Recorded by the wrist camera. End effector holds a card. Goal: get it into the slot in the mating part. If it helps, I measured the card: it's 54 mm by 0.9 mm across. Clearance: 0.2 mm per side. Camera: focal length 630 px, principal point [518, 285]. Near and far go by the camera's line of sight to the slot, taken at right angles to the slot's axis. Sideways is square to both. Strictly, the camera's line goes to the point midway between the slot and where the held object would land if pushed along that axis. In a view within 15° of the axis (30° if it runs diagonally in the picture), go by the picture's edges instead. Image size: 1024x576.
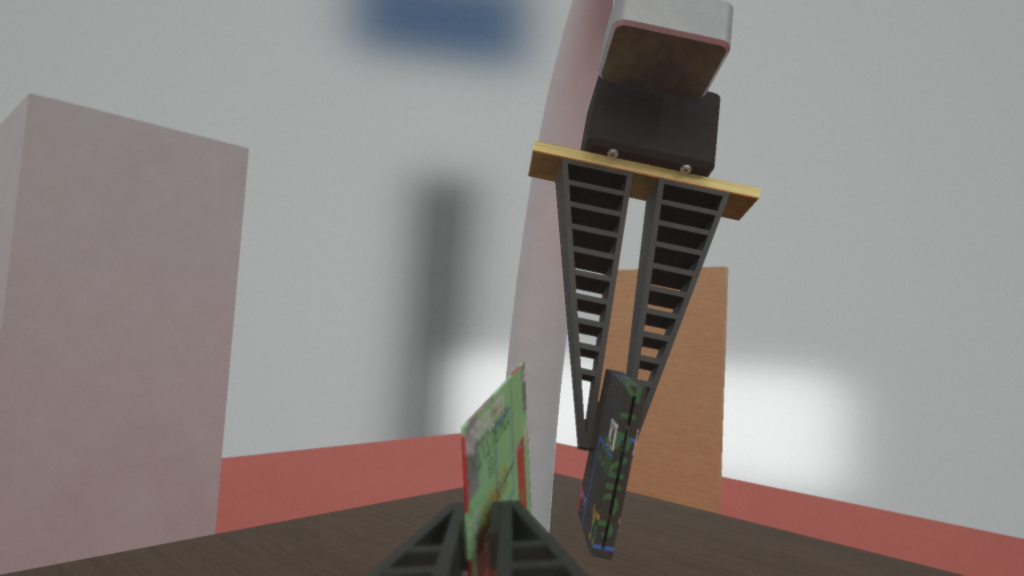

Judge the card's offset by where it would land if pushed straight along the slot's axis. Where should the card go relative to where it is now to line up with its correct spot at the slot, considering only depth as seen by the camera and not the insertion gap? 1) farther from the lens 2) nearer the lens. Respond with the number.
1
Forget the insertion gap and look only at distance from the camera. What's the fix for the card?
Move it away from the camera.
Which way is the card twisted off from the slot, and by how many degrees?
Counterclockwise, 14°
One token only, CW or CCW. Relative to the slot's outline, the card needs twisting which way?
CW
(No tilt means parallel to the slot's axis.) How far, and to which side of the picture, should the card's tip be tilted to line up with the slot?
9° to the left
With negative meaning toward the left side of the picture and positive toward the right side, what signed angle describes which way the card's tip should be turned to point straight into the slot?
-9°
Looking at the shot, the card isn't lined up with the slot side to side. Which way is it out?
Left
